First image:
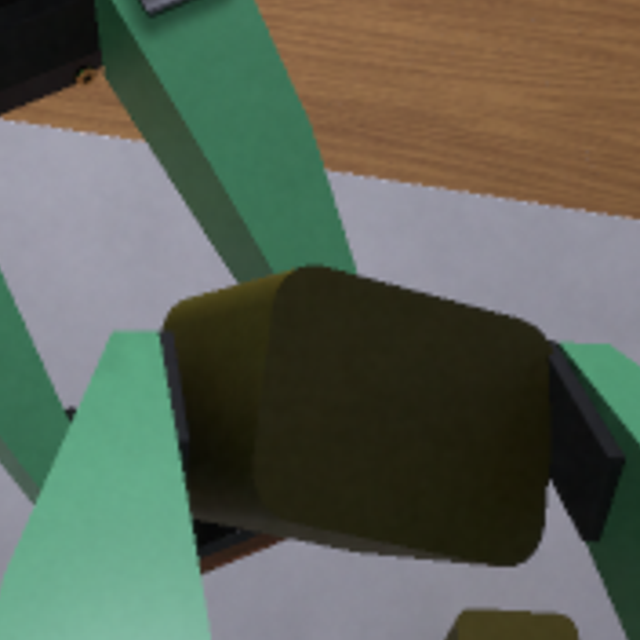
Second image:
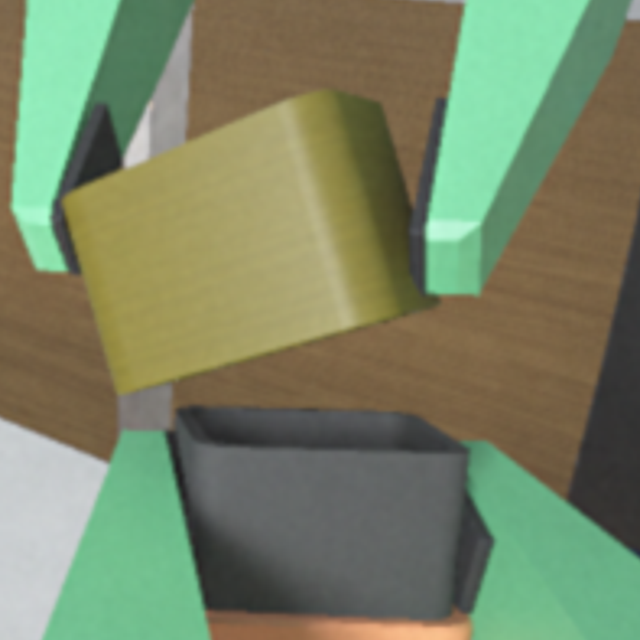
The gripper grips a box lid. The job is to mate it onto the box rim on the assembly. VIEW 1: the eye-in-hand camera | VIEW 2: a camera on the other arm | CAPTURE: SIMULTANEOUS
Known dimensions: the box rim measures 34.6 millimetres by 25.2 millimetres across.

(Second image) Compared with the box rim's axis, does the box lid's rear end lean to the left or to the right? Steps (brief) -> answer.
Leading end at (276, 352)
20 mm back along its center line: (235, 209)
If it were straight, that would be at (288, 200)
The difference has a component of 53.0 px to the left
At about 7.79 px/mm, that's 53.0 / 7.79 = 6.8 mm
Its rear end leans asin(6.8 / 20) = 20° that way, so its leading end points to the right
Answer: left
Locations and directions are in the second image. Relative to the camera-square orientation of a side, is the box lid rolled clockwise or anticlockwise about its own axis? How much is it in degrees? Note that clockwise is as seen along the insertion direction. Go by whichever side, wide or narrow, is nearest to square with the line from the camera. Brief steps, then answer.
Across its leading end, its midline runs from (151, 387) to (423, 310)
Square to the camera, that would run from (136, 391) to (427, 309)
So it's rolled about 21° clockwise
Answer: 21° clockwise
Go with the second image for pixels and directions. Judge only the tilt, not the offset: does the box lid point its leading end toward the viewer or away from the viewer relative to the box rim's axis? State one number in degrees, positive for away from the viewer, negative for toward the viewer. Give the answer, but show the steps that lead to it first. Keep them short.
If it were straight, the box lid would be seen about 81° from end-on
It's seen about 90° from end-on
Its rear end leans 90 - 81 = 9° away from the viewer, so its leading end points toward the viewer
Answer: -9
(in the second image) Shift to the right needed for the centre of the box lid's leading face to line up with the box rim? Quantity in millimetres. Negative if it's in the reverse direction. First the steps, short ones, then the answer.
Leading end at (276, 352), box rim at (312, 427)
Gap along the axis ≈ 10.2 mm
Pushed straight on, it lands at (271, 426)
Its miss has a component of 41.0 px to the left
Scale that way ≈ 7.7 px/mm
Offset = 41.0 / 7.7 = 5.3 mm
Answer: +5.3
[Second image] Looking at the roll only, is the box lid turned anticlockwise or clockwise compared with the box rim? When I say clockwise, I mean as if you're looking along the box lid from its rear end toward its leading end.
clockwise
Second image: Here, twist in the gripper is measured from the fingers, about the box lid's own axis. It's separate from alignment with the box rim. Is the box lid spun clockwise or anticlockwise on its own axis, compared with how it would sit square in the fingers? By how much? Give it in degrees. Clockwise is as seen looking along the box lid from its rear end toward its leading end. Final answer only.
9° clockwise
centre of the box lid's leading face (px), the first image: (279, 425)
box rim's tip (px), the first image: (230, 447)
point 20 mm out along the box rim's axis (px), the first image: (254, 428)
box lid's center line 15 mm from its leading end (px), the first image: (345, 420)
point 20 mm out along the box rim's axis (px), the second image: (324, 279)
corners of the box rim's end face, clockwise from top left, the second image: (171, 404), (412, 411), (480, 455), (196, 446)
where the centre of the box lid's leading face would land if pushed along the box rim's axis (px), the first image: (266, 434)
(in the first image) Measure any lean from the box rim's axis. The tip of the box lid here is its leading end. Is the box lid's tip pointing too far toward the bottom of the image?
No
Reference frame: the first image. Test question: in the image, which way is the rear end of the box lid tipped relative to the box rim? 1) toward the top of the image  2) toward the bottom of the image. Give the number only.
2
